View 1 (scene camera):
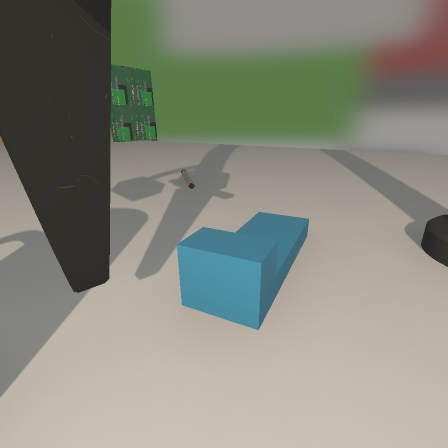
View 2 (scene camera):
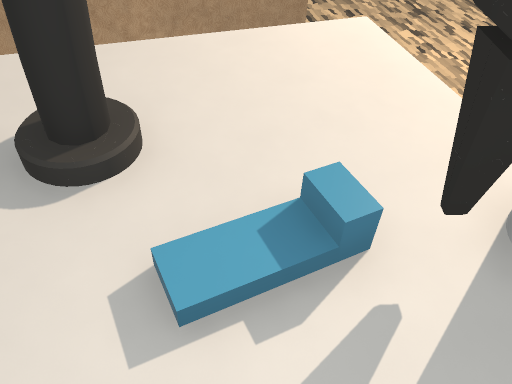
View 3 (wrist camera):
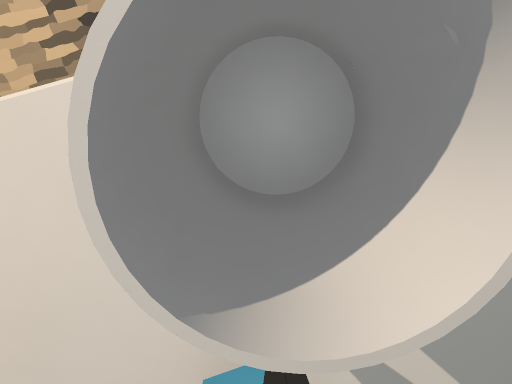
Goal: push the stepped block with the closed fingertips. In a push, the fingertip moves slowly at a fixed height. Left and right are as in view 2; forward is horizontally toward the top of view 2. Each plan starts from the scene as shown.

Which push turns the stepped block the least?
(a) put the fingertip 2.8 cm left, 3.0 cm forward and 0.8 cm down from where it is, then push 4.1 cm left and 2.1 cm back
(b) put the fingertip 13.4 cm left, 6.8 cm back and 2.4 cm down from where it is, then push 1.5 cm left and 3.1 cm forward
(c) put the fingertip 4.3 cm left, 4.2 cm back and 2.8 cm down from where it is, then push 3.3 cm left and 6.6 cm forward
(a)
